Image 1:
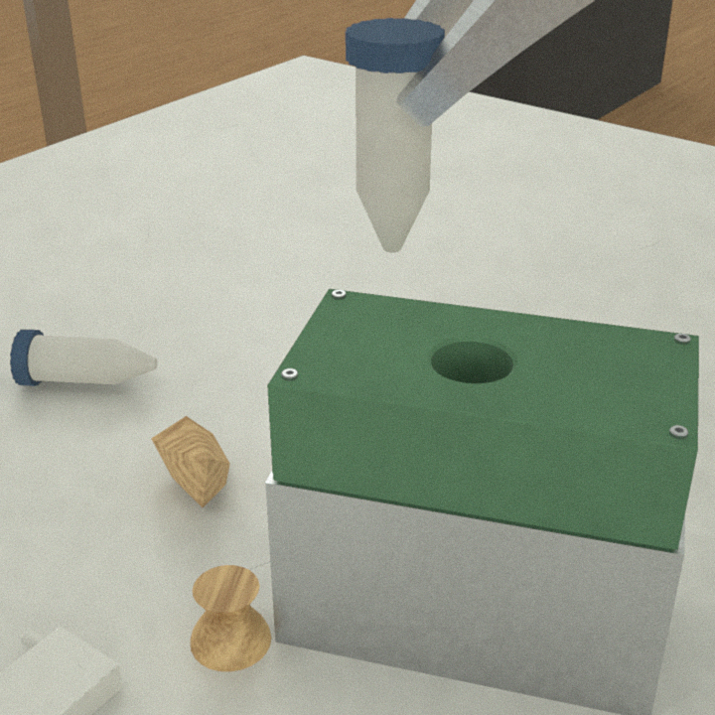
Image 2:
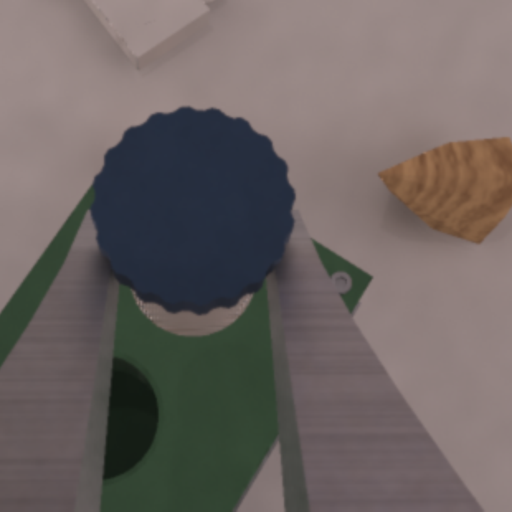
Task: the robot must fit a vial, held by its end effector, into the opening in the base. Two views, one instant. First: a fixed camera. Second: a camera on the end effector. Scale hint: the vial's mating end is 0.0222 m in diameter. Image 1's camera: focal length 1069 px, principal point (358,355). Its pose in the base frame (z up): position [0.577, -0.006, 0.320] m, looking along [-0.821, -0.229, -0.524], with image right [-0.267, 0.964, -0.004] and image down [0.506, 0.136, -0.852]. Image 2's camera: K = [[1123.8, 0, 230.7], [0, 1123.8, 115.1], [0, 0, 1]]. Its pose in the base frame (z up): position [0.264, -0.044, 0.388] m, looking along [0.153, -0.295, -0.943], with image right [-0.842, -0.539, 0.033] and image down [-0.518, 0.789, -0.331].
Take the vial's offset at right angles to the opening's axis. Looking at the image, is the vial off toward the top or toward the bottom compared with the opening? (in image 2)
It's off toward the top of the image.
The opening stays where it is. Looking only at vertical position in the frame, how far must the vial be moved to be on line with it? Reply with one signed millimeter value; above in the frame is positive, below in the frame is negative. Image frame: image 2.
-20.4 mm
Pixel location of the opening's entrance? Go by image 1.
(472,359)
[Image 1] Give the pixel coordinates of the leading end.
(392,248)
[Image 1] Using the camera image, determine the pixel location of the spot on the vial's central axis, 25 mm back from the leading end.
(393,173)
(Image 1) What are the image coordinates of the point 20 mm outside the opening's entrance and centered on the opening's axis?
(475,303)
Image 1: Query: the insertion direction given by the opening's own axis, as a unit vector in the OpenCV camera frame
[0.00, 0.85, 0.52]
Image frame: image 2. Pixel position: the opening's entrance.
(97,416)
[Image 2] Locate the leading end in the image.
(193,293)
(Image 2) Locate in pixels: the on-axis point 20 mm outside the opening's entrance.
(88,407)
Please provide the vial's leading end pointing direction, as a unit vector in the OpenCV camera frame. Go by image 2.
[-0.03, 0.33, 0.94]
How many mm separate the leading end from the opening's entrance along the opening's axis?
32.3 mm
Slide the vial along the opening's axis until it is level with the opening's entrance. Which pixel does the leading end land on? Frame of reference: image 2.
(193,320)
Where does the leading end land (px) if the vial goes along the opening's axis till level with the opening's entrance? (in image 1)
(390,338)
